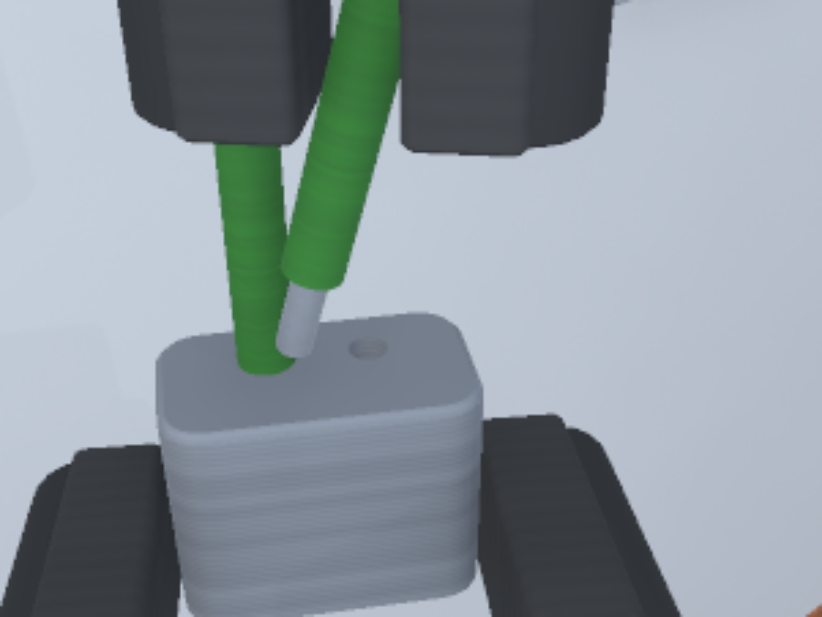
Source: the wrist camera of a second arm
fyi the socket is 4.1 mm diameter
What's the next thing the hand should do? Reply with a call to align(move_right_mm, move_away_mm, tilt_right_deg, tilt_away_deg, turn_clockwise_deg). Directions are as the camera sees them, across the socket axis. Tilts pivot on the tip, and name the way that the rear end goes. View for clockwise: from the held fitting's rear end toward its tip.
align(7.4, 6.5, -15, 3, 0)
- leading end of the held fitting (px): x=293, y=347
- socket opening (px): x=367, y=348
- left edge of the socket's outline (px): x=348, y=349
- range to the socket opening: 12.6 cm
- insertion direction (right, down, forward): [0.02, 0.80, 0.60]
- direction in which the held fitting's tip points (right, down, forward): [-0.24, 0.75, 0.61]
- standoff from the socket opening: 4.9 mm
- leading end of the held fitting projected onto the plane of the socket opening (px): x=296, y=388
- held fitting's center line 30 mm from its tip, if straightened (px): x=270, y=41
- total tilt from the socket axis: 15.4°
